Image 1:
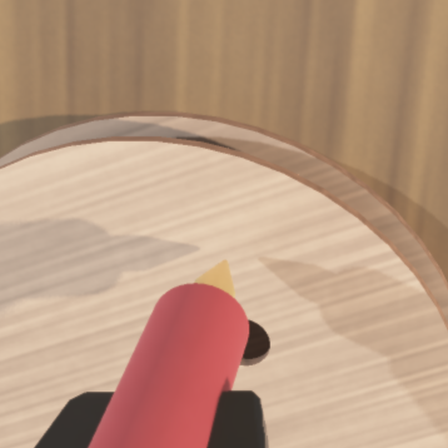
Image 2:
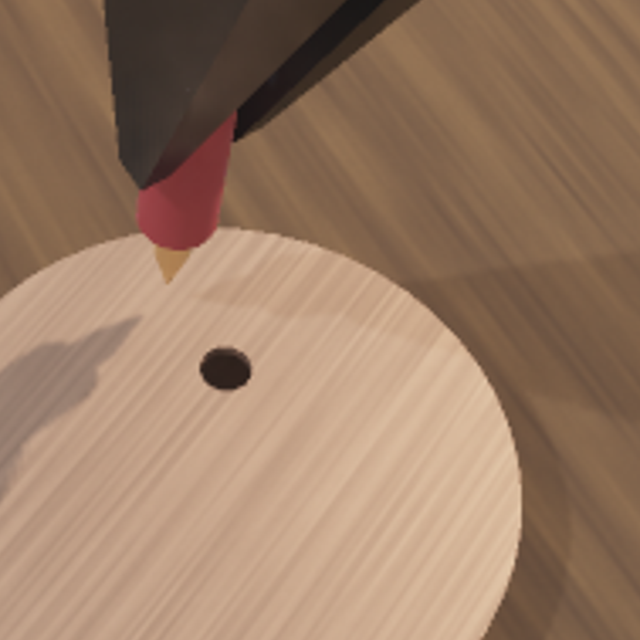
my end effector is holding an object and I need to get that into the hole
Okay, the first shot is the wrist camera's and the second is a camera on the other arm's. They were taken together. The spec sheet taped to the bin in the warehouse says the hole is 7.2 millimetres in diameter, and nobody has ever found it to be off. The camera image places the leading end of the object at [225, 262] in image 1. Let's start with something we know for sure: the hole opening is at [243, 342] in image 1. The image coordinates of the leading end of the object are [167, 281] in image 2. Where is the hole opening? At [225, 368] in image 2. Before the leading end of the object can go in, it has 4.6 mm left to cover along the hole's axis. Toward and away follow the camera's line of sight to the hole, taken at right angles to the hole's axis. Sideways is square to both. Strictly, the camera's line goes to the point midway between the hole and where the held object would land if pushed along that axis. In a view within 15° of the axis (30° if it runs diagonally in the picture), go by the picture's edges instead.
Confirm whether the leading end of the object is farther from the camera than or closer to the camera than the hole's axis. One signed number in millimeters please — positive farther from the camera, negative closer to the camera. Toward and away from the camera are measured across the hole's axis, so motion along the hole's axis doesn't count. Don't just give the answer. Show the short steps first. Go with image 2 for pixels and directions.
Image 2: tip at [167, 281], hole at [225, 368]
Image 1: tip at [225, 262], hole at [243, 342]
Let g be the gap along the axis, d the offset away from image 2's camera, and s the offset to the right in image 2
s ≈ -9.2 mm
In image 2 it looks 11.1 mm out along the axis: 0.52 g + 0.85 d + 0.03 s = 11.1
In image 1 it looks -8.3 mm out along the axis: 0.53 g - 0.81 d + 0.24 s = -8.3
Solving: g = 4.6 mm, d = 10.6 mm
Final answer: 10.6
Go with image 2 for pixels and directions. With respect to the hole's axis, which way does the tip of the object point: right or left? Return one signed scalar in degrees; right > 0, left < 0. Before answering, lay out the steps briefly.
Tip at [167, 281]
20 mm back along its center line: [180, 195]
If it were straight, that would be at [173, 195]
The difference has a component of 6.9 px right
At about 7.7 px/mm, that's 6.9 / 7.7 = 0.9 mm
Its tail end leans asin(0.9 / 20) = 3° that way, so its tip points left
Final answer: -3
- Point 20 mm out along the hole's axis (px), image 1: [208, 427]
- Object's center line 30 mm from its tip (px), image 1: [171, 399]
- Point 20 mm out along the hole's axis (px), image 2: [235, 288]
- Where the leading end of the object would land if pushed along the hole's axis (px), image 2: [166, 299]
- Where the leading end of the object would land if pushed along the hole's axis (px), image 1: [232, 246]
